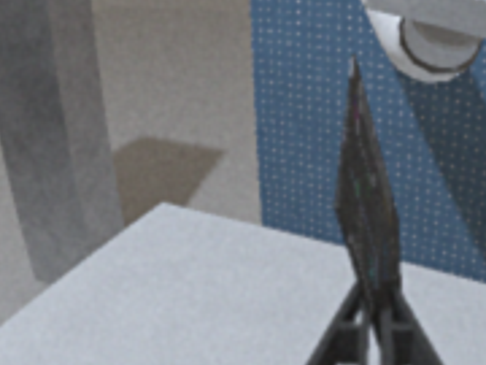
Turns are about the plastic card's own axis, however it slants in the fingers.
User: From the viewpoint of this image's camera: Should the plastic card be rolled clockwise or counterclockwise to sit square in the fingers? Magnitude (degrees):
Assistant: clockwise, 15°
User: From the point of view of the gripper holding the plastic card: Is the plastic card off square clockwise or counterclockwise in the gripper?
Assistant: counterclockwise
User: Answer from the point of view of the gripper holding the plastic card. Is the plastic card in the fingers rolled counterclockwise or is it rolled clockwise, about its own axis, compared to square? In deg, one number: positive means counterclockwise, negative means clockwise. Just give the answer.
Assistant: 15
